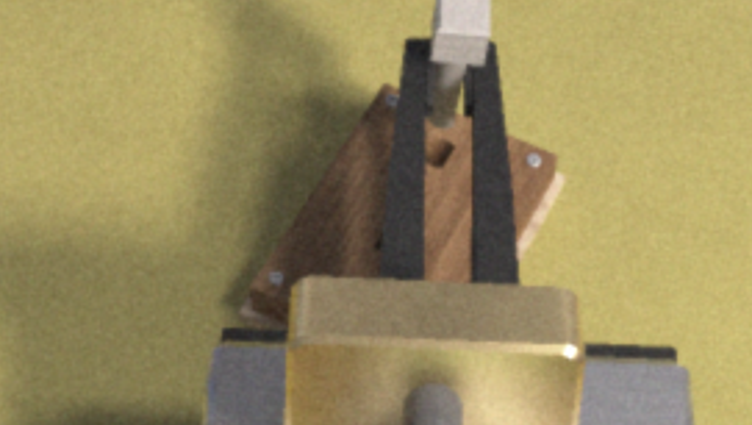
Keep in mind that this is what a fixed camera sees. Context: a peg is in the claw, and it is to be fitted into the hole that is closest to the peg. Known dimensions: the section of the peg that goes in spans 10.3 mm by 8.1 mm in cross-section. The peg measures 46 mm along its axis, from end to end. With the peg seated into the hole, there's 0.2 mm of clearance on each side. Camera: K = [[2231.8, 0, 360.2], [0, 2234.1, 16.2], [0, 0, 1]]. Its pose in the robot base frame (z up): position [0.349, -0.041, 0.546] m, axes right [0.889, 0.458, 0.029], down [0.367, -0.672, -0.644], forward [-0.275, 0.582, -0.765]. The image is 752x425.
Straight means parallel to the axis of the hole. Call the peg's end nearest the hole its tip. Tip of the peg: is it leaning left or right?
Left.
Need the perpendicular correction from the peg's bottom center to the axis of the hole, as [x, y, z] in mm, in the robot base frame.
[0.0, 0.0, 0.0]
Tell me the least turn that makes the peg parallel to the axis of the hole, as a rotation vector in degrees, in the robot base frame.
[2, -3, 0]
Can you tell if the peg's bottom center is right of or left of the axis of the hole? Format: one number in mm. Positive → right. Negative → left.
0
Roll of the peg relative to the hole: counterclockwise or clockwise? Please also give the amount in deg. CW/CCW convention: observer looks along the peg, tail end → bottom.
25.4 degrees counterclockwise
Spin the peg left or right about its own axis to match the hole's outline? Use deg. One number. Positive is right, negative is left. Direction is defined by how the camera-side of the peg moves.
-25.4
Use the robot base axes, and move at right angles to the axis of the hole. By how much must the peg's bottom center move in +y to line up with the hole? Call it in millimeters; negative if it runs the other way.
0
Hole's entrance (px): (439, 153)
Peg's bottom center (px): (443, 114)
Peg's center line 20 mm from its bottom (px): (451, 71)
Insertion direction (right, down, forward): [-0.03, 0.64, 0.76]
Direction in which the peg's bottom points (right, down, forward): [-0.09, 0.64, 0.76]
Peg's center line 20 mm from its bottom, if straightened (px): (447, 71)
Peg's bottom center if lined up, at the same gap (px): (443, 114)
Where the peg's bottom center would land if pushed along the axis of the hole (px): (439, 153)
